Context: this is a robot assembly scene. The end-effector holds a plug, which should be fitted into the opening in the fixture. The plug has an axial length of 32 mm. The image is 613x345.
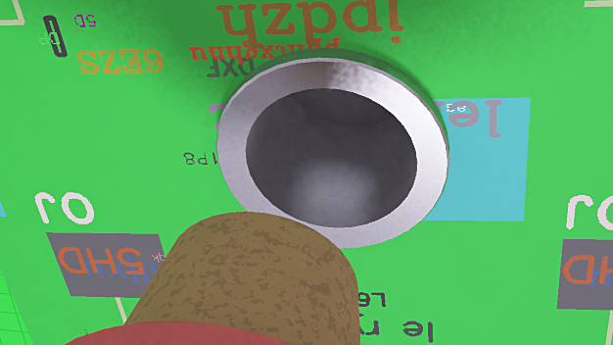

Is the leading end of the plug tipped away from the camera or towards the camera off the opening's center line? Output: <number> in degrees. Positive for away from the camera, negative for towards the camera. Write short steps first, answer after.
If it were straight, the plug would be seen about 48° from end-on
It's seen about 51° from end-on
Its tail end leans 51 - 48 = 3° away from the camera, so its leading end points towards the camera
Final answer: -3

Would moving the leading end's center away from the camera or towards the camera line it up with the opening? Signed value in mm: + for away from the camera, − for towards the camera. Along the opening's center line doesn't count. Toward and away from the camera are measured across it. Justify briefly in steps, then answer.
Leading end at (262,282), opening at (330,162)
Gap along the axis ≈ 30.7 mm
Pushed straight in, it lands at (302,136)
Its miss has a component of 18.5 px towards the camera
Scale that way ≈ 5.02 px/mm
Offset = 18.5 / 5.02 = 3.7 mm
Final answer: 3.7

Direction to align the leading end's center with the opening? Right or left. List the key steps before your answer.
Leading end at (262,282), opening at (330,162)
Gap along the axis ≈ 30.7 mm
Pushed straight in, it lands at (302,136)
Its miss has a component of 33.1 px left
Scale that way ≈ 6.27 px/mm
Offset = 33.1 / 6.27 = 5.3 mm
Final answer: right

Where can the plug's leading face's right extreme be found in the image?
(355,303)

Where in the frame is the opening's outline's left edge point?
(246,142)

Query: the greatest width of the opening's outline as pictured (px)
173 px

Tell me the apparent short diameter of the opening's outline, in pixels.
137 px

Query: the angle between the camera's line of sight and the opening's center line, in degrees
38°

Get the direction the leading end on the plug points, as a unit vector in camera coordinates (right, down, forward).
[0.11, -0.55, 0.83]

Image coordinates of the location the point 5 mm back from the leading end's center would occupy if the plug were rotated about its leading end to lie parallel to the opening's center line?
(253,315)
